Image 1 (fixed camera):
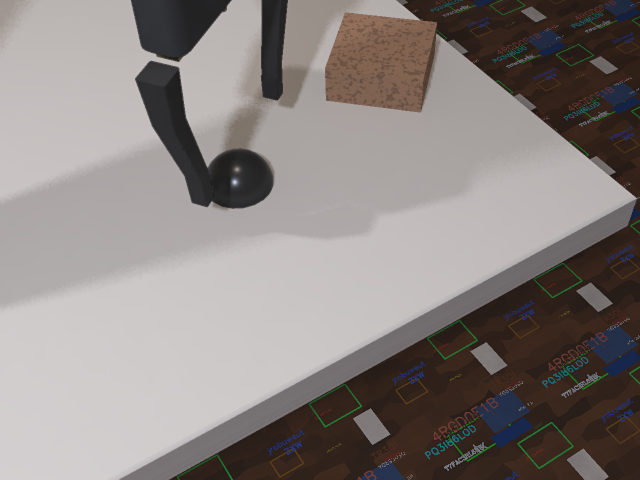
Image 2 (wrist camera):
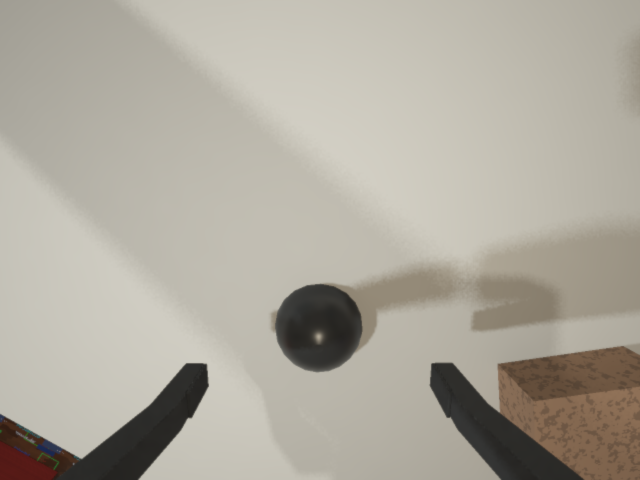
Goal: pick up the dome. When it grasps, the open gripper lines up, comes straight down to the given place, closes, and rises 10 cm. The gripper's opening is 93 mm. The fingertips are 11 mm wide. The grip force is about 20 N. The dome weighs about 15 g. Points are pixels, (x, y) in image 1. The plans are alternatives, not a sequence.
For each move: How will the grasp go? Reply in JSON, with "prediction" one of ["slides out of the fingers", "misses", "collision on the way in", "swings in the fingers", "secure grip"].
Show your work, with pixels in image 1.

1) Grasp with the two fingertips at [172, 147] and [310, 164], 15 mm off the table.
Way in: clear.
The fingers overlap it by 8 mm from their tips.
They meet a corner or a slope.
That's too steep for friction to hold.
Answer: {"prediction": "slides out of the fingers"}

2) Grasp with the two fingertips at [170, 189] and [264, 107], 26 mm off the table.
Way in: clear.
Between the pads: nothing. They close 4 mm short of it.
Answer: {"prediction": "misses"}
